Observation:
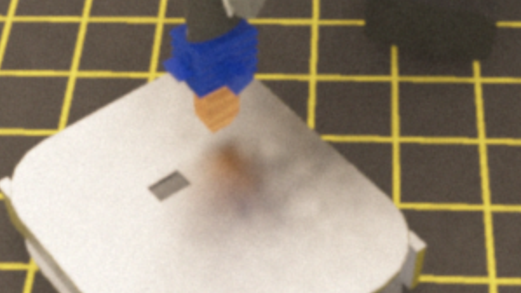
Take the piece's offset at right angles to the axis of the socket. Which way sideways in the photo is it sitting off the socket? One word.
right
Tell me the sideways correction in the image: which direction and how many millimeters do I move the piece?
Left, 15 mm
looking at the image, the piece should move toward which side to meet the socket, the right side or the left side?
the left side
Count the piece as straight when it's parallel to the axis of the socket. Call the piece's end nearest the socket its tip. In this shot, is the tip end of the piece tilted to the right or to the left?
It's tilted to the left.
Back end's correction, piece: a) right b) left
b
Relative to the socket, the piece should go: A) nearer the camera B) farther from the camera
A
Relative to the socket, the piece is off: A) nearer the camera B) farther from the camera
B
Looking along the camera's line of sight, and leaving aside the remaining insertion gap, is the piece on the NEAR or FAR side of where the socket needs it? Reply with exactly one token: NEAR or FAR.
FAR
